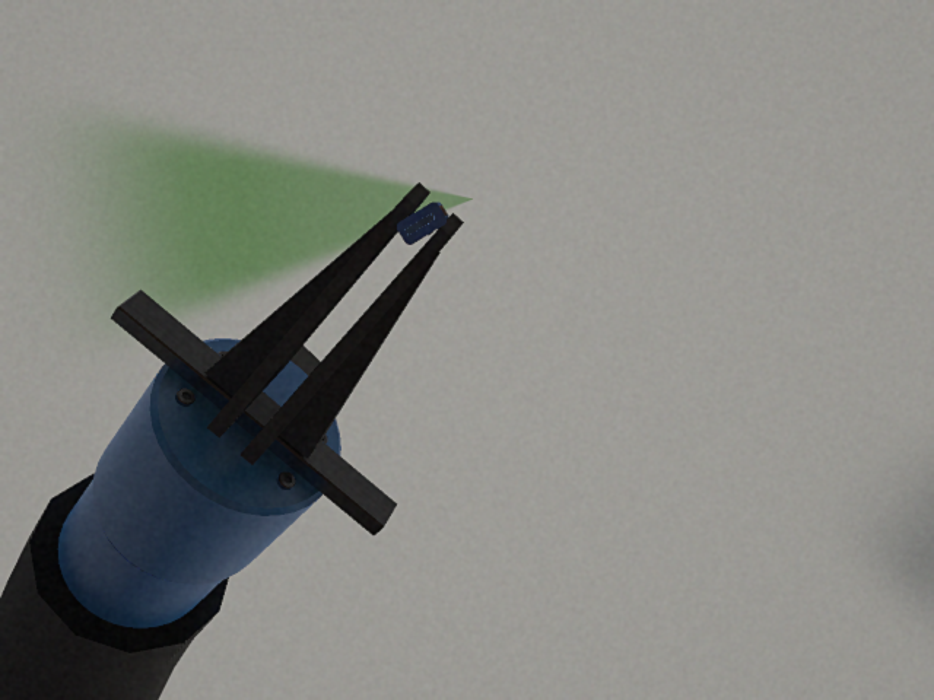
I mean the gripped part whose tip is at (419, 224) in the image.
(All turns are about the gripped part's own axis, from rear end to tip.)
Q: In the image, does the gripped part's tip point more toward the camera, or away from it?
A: Toward
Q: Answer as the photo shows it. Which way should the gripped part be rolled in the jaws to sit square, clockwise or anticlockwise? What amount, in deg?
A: 16.8° anticlockwise
